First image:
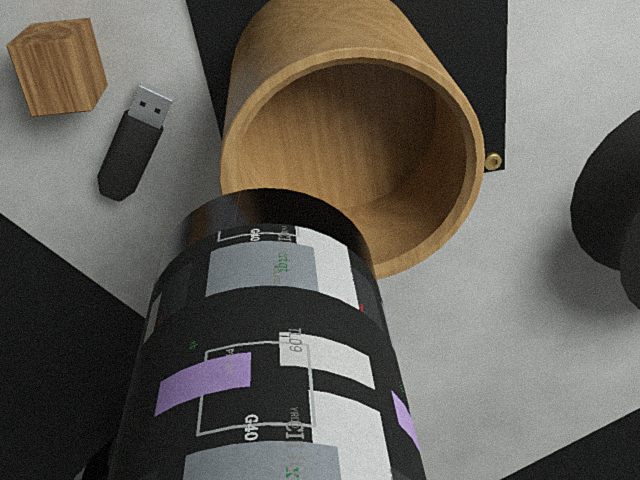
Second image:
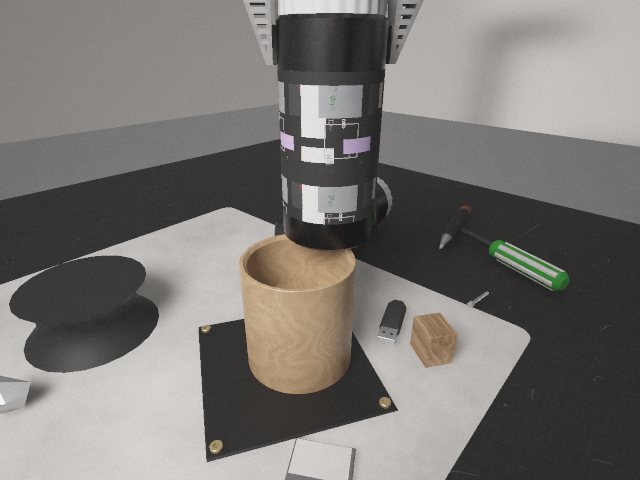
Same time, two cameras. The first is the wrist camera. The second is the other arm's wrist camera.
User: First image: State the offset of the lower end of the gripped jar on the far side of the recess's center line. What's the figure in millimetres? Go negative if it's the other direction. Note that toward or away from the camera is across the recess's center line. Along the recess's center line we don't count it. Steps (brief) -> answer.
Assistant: The first image: leading end at (267, 276), recess at (353, 180)
The second image: leading end at (328, 231), recess at (297, 258)
Let g be the gap along the axis, d the offset away from the first image's camera, and s the offset to the right in the first image
s ≈ -25.1 mm
In the first image it looks 19.4 mm out along the axis: 0.49 g + 0.86 d + 0.14 s = 19.4
In the second image it looks 16.9 mm out along the axis: 0.87 g + 0.49 d - 0.09 s = 16.9
Solving: g = 2.7 mm, d = 25.1 mm
Answer: 25.1
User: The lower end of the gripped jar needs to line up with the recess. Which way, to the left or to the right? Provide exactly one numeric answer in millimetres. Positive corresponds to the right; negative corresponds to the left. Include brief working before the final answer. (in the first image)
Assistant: Leading end at (267, 276), recess at (353, 180)
Gap along the axis ≈ 2.8 mm
Pushed straight in, it lands at (267, 270)
Its miss has a component of 95.4 px to the left
Scale that way ≈ 3.8 px/mm
Offset = 95.4 / 3.8 = 25.1 mm
Answer: 25.1
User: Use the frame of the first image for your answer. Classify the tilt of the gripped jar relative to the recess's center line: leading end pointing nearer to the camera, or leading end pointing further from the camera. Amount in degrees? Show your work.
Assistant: If it were straight, the gripped jar would be seen about 37° from end-on
It's seen about 37° from end-on
Its back end leans 37 - 37 = 0°
Answer: 0°
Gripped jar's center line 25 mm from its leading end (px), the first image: (267, 340)
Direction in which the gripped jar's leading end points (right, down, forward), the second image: [0.00, 0.89, 0.45]
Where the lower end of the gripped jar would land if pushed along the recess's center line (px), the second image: (328, 235)
